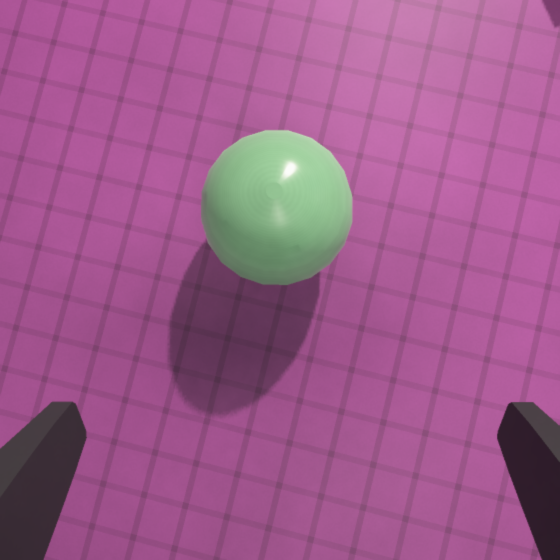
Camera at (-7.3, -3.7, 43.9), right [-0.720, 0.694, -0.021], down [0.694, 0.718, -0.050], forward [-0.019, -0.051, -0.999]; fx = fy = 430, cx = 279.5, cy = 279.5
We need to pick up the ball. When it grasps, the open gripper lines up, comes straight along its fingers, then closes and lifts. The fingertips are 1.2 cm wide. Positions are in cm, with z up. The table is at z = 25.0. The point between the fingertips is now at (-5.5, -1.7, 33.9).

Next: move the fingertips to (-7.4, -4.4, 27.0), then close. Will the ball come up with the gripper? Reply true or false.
false

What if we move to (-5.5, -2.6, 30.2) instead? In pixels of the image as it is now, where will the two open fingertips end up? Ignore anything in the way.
(119, 366) and (424, 365)

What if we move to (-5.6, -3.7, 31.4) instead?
(82, 342) and (415, 341)

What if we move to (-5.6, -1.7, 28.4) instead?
(158, 373) and (429, 373)

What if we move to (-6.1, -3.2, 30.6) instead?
(115, 337) and (429, 337)

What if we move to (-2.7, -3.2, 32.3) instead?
(0, 432) and (359, 433)

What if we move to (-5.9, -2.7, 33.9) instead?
(67, 373) and (486, 373)
